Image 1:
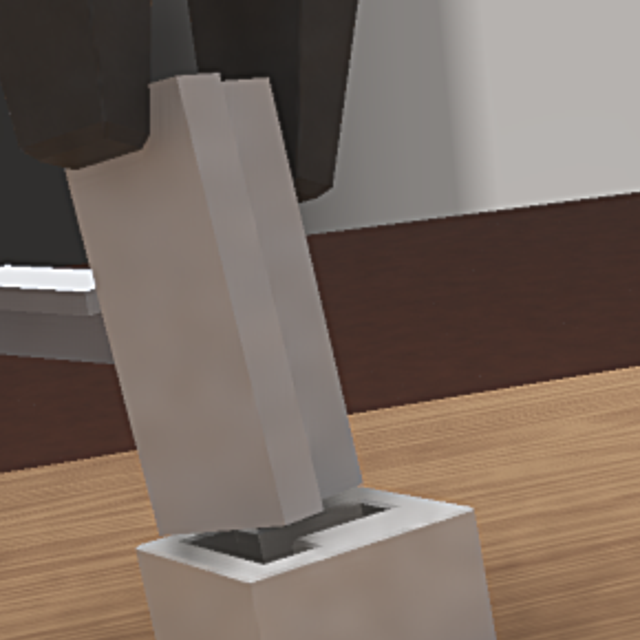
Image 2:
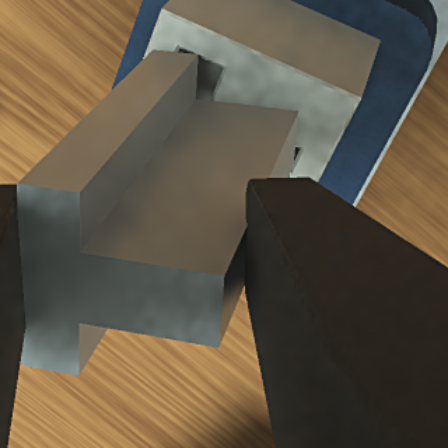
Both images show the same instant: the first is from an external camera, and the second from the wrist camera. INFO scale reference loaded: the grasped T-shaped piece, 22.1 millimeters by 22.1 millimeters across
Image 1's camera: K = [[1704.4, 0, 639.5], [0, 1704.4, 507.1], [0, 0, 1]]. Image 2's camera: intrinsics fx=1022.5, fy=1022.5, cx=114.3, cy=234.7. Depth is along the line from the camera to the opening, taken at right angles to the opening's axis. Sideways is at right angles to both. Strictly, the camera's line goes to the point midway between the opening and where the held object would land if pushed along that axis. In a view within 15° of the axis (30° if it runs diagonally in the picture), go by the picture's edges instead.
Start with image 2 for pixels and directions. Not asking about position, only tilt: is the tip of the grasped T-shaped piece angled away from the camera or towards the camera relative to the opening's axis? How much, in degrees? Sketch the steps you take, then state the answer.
If it were straight, the grasped T-shaped piece would be seen about 27° from end-on
It's seen about 22° from end-on
Its rear end leans 27 - 22 = 5° towards the camera, so its tip points away from the camera
Final answer: Away, 5 degrees
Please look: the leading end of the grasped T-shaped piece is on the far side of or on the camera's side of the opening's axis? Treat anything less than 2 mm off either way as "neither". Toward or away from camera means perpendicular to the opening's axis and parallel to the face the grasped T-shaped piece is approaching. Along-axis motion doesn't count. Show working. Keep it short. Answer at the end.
Image 2: tip at (222, 129), opening at (220, 142)
Image 1: tip at (282, 507), opening at (302, 526)
Let g be the gap along the axis, d the offset away from image 2's camera, and s the offset to the right in image 2
s ≈ -0.8 mm
In image 2 it looks -1.8 mm out along the axis: 0.47 g + 0.88 d + 0.01 s = -1.8
In image 1 it looks 2.8 mm out along the axis: 0.97 g - 0.21 d + 0.08 s = 2.8
Solving: g = 2.3 mm, d = -3.2 mm
Final answer: Camera's side
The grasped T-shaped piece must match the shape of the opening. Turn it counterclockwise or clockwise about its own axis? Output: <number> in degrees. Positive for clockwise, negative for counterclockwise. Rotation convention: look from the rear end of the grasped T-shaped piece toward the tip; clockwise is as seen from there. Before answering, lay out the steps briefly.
Across its tip, its midline runs from (150, 120) to (296, 138)
Matched to the opening, that would run from (155, 98) to (289, 160)
So it's rolled about 19° counterclockwise
Final answer: 19
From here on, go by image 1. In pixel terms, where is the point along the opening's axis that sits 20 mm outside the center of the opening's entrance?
(271, 372)
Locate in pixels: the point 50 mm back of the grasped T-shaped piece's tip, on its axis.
(186, 113)
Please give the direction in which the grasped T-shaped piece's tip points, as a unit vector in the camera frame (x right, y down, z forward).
[0.20, 0.96, 0.18]
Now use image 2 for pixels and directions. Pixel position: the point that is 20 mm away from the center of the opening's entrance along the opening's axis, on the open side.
(185, 203)
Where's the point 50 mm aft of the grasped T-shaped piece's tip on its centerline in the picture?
(125, 282)
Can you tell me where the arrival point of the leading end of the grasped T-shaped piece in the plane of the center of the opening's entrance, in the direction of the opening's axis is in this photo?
(225, 123)
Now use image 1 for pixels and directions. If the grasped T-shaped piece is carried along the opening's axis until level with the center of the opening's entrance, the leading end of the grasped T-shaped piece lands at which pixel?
(286, 524)
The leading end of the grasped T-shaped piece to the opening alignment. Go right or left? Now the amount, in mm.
Right, 1.9 mm
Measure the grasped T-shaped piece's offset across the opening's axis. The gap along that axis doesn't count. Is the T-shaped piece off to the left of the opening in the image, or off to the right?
It's off to the left.
